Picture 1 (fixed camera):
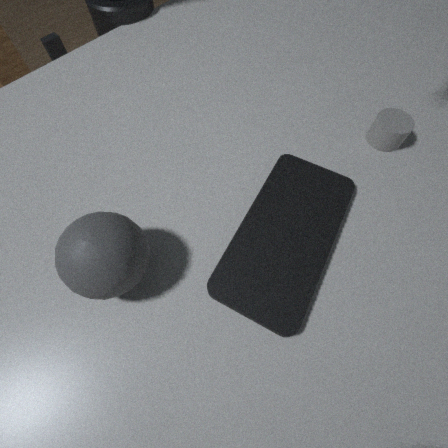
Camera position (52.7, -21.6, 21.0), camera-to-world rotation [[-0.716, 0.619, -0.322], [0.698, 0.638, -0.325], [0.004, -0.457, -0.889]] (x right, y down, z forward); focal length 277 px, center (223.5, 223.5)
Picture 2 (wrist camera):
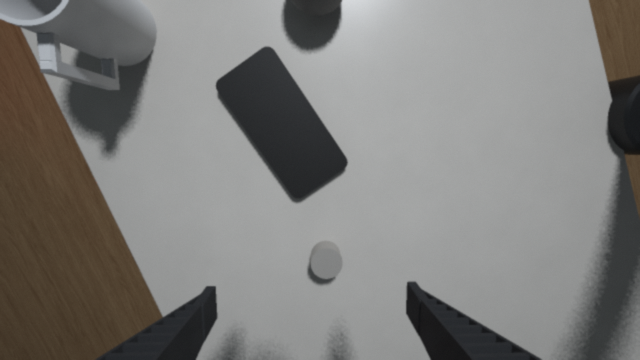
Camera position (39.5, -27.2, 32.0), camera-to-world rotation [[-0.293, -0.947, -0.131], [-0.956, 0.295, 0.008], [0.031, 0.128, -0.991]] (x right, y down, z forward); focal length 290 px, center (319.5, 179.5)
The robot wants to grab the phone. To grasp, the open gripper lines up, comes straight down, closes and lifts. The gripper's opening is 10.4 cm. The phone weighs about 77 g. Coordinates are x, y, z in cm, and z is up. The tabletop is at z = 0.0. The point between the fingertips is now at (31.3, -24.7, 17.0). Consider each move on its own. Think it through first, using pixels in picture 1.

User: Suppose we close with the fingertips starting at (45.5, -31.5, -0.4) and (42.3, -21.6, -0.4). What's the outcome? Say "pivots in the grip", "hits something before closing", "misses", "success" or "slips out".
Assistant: Open fingertips: (203, 213) and (314, 265)
Their height above the table: -0.4 cm
Way in: a finger hits the phone at (324, 250).
Answer: hits something before closing

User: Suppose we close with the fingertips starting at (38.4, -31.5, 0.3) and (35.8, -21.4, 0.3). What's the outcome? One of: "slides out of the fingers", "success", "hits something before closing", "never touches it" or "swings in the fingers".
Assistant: Open fingertips: (258, 163) and (365, 213)
Their height above the table: 0.3 cm
Way in: clear.
The fingers overlap it by 0.6 cm from their tips.
Width at the pads: 7.2 cm
Once gripped, the pads press on it head-on.
Weight: about 77 g
Center of mass: (286, 232), 5.2 cm horizontally from the middle of where it's gripped
The pads can hold that.
Answer: success
